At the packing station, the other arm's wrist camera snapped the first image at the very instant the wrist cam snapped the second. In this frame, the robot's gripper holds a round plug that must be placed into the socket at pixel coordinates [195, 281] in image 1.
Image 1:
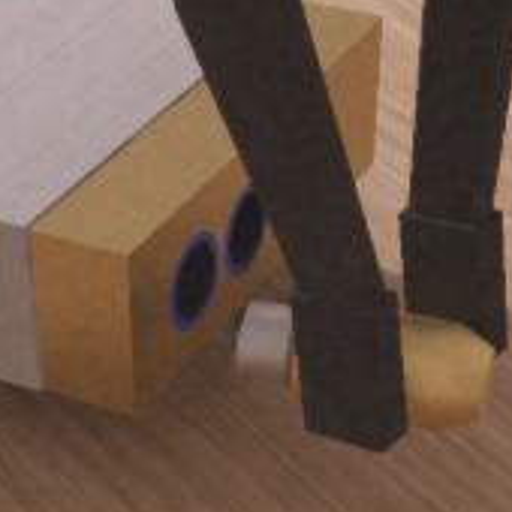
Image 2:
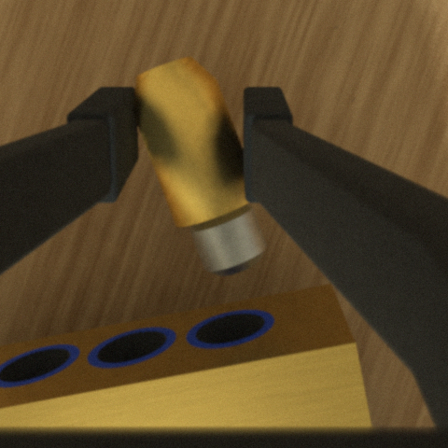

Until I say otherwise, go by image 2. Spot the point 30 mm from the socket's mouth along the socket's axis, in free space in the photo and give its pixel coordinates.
(203, 195)
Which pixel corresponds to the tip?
(239, 266)
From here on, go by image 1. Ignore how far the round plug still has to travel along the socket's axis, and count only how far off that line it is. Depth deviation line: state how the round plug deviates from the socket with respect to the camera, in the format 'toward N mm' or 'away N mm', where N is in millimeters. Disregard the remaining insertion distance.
away 0.6 mm
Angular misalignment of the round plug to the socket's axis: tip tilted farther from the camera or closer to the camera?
closer
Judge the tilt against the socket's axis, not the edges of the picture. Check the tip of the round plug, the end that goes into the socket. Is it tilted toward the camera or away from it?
Toward the camera
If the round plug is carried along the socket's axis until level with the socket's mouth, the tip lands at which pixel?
(185, 322)
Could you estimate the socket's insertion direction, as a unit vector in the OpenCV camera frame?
[-0.88, -0.31, 0.36]
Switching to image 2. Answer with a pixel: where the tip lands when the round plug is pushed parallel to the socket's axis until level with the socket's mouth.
(248, 313)
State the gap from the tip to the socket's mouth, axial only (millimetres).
11.2 mm
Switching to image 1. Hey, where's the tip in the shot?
(236, 336)
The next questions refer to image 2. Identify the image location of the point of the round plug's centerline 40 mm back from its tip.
(177, 102)
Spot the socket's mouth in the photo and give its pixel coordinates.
(230, 328)
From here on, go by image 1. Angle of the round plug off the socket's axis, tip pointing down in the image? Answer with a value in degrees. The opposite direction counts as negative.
4
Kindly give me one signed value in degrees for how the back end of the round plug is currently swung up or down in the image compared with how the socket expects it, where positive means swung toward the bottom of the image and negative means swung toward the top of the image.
-4°
